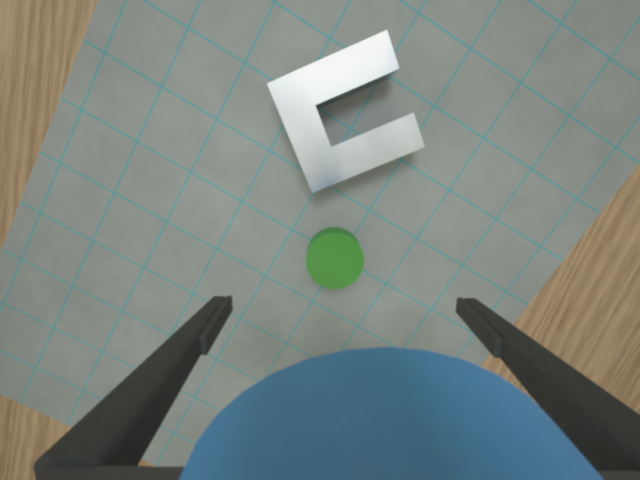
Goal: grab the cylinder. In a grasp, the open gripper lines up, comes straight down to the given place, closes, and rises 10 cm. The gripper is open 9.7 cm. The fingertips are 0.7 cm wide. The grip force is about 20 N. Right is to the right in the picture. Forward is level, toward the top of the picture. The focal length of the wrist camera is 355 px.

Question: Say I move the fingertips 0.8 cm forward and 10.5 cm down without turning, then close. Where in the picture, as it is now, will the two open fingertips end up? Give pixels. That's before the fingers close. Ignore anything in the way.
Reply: (268, 232) and (403, 233)

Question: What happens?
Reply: A finger catches its edge, and pushes it aside.

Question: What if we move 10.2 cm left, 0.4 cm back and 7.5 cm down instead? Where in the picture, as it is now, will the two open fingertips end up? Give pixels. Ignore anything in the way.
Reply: (103, 261) and (253, 262)

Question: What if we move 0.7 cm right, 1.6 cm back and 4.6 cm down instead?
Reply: (266, 295) and (436, 297)

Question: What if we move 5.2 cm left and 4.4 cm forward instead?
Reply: (99, 202) and (337, 203)
